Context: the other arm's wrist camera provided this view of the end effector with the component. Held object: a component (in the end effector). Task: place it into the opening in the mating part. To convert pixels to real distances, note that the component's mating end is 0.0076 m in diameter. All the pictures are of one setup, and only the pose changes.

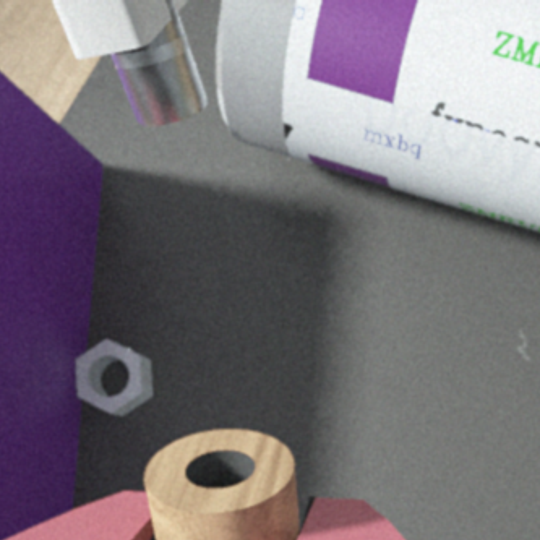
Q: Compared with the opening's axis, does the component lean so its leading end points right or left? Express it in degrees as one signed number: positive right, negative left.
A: 12.5

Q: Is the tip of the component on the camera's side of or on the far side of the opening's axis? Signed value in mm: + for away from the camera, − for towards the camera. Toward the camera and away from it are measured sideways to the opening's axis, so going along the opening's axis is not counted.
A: 6

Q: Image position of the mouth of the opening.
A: (220, 468)

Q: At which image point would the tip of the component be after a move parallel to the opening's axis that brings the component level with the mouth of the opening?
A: (218, 442)

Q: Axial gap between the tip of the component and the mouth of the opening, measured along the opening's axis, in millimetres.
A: 41 mm

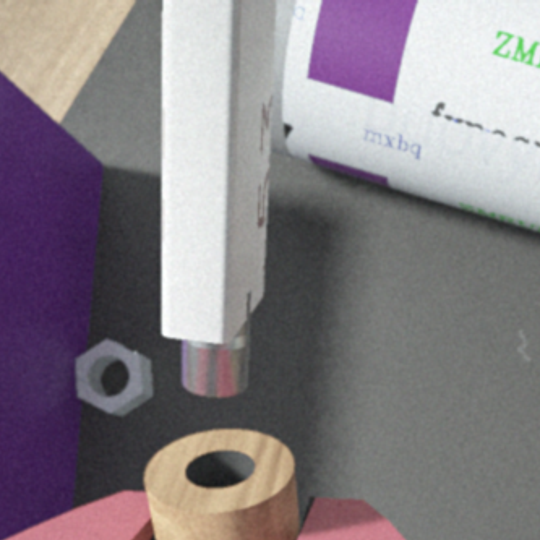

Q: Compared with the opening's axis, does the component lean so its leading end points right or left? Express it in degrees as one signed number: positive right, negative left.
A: -8.5

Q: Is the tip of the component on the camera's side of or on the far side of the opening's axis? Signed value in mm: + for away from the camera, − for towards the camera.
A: 1

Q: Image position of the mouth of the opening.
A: (220, 468)

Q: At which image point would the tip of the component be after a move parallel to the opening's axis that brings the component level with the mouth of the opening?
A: (225, 461)

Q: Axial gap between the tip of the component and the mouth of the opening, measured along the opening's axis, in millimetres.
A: 11 mm

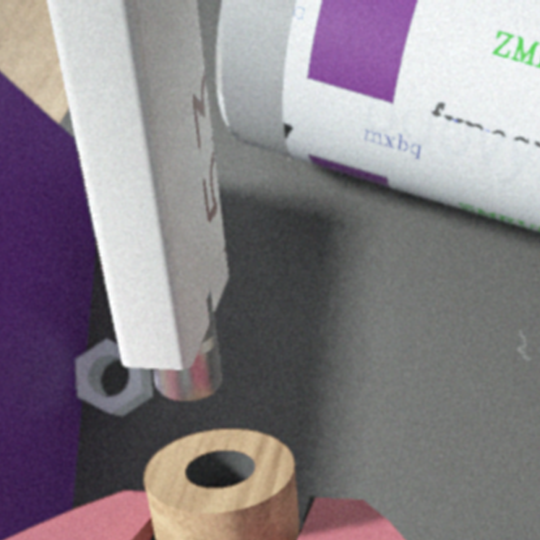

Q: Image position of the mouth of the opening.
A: (220, 468)

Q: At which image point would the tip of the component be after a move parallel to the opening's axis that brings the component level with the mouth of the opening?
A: (202, 468)

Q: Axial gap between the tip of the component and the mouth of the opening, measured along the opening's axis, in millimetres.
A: 12 mm
